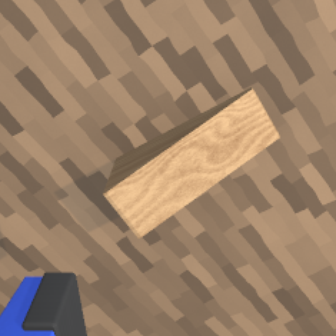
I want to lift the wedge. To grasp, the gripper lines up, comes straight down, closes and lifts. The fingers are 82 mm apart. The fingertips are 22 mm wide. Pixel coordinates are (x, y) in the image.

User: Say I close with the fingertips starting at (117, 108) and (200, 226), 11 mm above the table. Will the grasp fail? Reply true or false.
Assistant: false
